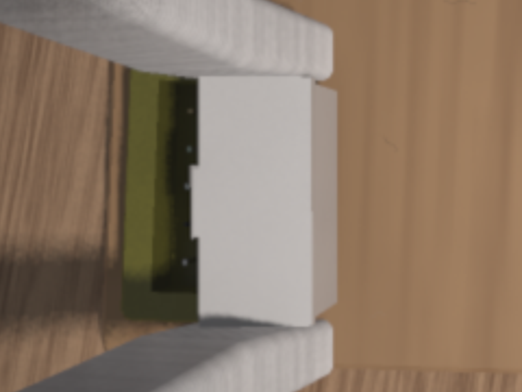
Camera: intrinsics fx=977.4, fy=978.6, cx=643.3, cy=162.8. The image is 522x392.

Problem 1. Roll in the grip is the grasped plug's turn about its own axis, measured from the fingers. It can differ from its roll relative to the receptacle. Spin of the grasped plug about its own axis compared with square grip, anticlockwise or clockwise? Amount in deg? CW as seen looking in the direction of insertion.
0 deg

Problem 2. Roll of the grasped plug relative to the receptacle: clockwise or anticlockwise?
Anticlockwise

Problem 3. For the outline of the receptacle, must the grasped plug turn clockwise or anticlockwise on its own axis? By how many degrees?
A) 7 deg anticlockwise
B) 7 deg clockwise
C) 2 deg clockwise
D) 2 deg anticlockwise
C

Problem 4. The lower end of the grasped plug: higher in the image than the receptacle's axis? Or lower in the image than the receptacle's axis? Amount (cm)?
0.26 cm lower

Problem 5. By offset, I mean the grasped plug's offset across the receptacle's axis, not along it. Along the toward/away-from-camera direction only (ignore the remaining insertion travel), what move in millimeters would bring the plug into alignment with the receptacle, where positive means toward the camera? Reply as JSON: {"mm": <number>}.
{"mm": -14.0}

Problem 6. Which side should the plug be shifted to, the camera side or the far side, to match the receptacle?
The far side, 14.0 mm.

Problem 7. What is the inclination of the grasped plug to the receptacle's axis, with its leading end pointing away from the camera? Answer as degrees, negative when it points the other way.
3

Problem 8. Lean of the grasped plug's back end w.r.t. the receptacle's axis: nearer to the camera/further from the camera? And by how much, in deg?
3 deg nearer

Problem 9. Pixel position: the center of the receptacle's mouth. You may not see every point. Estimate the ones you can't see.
[202, 187]

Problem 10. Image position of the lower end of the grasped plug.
[290, 196]

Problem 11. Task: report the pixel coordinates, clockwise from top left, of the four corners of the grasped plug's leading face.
[242, 90], [337, 91], [337, 301], [242, 303]

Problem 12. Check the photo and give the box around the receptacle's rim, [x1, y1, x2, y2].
[150, 79, 254, 295]

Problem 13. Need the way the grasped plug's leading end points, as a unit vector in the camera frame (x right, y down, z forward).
[-0.10, 0.00, 1.00]

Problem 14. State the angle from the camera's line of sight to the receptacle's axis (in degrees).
22

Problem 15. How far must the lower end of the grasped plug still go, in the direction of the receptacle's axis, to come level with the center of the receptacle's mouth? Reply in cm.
0.18 cm

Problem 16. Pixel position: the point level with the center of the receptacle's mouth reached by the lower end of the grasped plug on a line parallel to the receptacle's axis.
[293, 196]
